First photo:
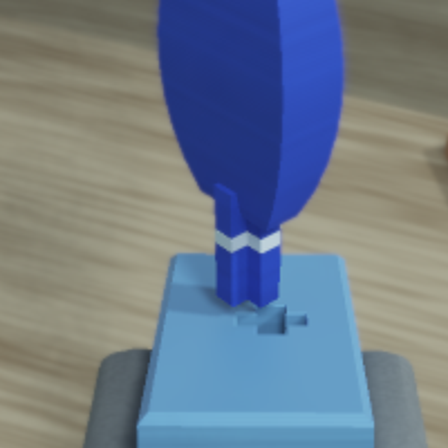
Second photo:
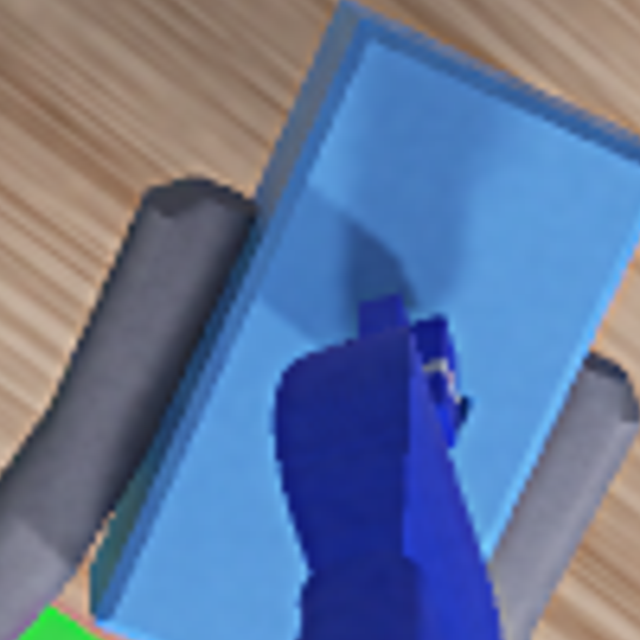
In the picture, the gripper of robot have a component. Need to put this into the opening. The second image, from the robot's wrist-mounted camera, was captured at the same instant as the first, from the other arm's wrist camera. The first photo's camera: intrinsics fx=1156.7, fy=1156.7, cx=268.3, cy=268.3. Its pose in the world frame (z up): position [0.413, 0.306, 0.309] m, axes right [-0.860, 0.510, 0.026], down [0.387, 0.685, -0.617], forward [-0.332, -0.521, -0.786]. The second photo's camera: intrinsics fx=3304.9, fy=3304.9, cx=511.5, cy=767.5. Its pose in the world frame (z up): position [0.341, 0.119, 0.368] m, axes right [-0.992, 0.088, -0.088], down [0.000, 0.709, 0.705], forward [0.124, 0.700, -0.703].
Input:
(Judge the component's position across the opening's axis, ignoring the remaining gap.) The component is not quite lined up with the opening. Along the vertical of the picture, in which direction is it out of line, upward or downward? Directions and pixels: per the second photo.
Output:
Upward

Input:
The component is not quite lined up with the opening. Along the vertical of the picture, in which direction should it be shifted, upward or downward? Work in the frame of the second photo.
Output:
Downward

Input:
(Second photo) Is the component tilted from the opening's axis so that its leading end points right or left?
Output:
Right

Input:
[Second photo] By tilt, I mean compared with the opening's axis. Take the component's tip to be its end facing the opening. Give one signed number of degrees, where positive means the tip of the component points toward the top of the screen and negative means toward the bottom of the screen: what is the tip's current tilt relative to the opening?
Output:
11.9

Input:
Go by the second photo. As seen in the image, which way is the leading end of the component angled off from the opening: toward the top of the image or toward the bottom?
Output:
top
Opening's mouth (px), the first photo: (270, 318)
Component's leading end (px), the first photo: (248, 289)
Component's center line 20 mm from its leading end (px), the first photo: (248, 126)
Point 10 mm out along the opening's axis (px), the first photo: (272, 231)
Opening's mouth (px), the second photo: (408, 399)
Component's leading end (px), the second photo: (396, 346)
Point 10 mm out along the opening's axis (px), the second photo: (424, 432)
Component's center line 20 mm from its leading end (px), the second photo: (392, 484)
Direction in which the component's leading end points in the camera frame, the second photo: [-0.02, -0.50, 0.87]
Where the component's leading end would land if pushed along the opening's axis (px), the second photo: (392, 340)
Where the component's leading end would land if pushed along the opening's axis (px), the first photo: (248, 307)

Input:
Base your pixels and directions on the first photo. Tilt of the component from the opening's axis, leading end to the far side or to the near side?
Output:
Far side

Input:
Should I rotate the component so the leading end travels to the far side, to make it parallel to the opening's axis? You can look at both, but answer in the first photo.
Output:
No
